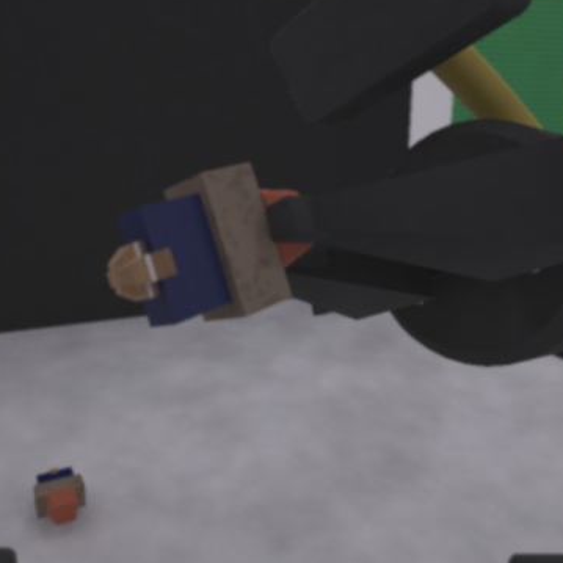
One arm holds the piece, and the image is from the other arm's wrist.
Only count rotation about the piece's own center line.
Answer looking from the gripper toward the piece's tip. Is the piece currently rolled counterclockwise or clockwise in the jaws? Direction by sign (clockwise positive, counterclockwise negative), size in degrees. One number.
-7.8

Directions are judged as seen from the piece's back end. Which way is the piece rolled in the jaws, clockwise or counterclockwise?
Counterclockwise
